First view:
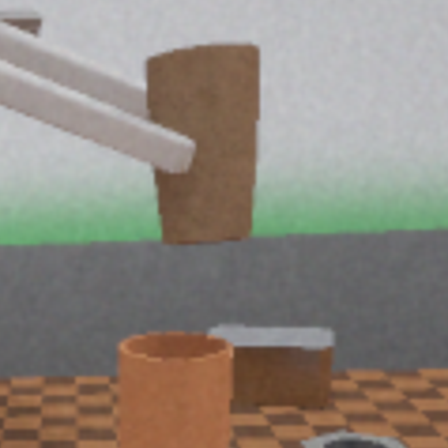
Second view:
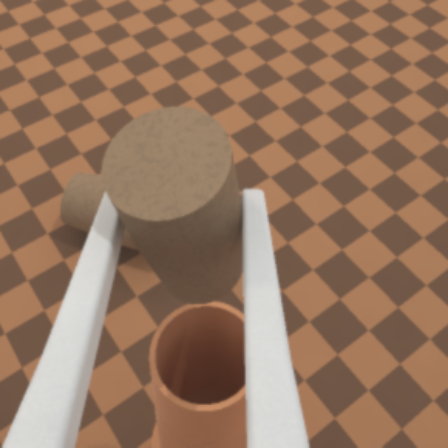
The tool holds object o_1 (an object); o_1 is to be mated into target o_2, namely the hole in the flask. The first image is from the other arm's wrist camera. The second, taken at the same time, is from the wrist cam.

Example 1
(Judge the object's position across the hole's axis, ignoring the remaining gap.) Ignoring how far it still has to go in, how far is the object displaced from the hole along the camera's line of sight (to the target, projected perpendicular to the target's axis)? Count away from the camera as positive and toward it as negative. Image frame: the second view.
+7.6 mm
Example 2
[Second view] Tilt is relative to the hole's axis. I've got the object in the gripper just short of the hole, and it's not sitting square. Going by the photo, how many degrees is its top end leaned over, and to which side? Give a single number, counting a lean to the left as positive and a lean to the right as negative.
8°
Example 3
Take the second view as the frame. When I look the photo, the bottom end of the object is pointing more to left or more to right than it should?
right
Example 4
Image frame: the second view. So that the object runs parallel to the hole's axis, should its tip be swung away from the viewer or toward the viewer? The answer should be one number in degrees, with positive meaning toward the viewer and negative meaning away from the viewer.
8
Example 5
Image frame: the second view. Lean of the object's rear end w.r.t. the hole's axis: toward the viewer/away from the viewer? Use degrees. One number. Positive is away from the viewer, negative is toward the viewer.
-8
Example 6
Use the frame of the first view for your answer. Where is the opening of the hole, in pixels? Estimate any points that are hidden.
(175, 345)
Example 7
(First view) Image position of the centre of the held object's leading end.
(206, 242)
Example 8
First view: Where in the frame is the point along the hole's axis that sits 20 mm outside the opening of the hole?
(177, 268)
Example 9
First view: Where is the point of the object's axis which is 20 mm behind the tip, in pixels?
(204, 158)
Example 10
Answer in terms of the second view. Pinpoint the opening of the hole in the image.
(205, 352)
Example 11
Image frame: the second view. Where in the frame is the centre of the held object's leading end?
(202, 261)
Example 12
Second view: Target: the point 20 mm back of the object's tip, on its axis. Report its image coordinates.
(187, 219)
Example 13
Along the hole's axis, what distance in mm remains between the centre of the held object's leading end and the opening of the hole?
26.9 mm
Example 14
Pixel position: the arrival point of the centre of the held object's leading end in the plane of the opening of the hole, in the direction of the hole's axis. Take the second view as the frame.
(204, 324)
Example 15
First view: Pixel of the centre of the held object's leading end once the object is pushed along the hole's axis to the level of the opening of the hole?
(202, 349)
